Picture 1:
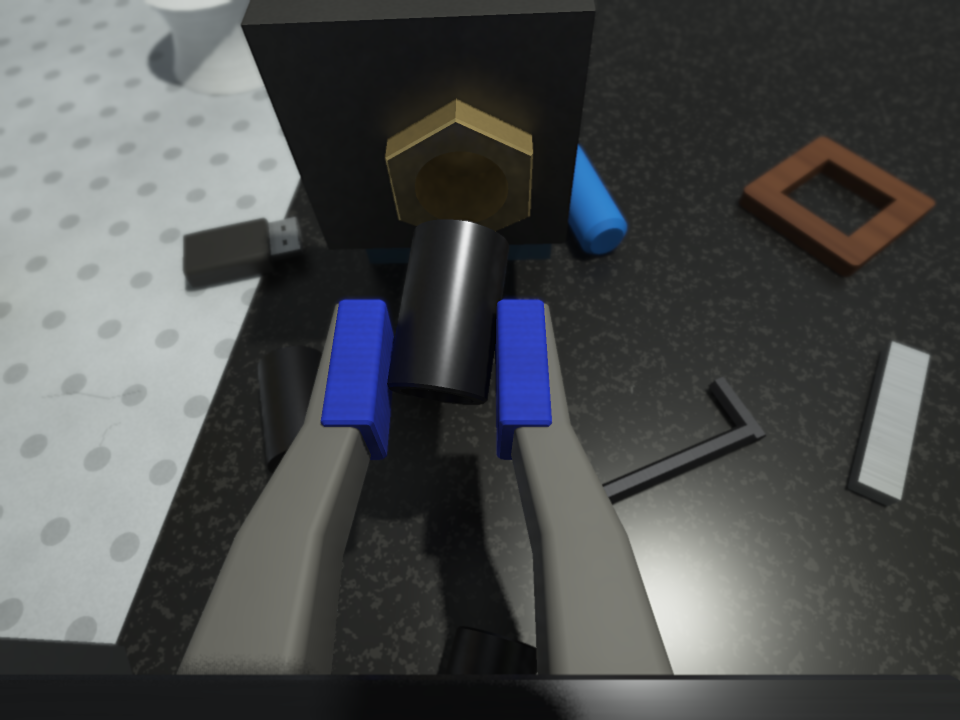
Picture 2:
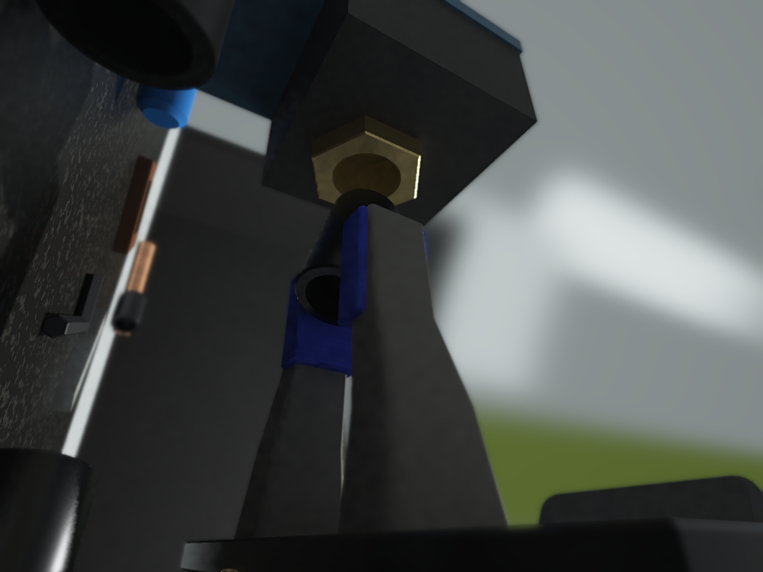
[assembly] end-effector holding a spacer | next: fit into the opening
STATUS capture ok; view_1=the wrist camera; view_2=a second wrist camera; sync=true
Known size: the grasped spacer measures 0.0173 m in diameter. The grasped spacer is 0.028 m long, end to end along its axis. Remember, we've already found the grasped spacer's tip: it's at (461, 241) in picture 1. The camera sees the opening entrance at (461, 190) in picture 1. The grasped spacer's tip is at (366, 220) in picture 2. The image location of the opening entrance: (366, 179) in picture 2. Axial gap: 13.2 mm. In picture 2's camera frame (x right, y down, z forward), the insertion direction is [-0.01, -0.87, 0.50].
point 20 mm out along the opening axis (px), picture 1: (459, 271)
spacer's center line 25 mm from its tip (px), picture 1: (439, 377)
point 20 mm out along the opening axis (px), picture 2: (366, 242)
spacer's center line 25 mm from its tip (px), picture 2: (339, 287)
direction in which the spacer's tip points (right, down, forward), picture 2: [0.19, -0.66, 0.72]
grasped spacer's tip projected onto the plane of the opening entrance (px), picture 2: (366, 179)
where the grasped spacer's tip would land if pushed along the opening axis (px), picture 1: (462, 189)
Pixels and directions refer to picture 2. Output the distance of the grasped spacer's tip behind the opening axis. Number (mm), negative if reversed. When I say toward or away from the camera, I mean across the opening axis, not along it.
0
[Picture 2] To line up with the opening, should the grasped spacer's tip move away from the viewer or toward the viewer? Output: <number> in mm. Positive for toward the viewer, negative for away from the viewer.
0
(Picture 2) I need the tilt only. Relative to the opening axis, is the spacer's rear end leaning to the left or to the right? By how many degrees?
left, 12.2°
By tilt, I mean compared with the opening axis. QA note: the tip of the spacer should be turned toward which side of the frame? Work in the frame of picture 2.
Left
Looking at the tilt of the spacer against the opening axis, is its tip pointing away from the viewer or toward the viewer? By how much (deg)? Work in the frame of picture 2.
away, 17.3°
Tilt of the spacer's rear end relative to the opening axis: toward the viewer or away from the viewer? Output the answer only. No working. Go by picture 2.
toward
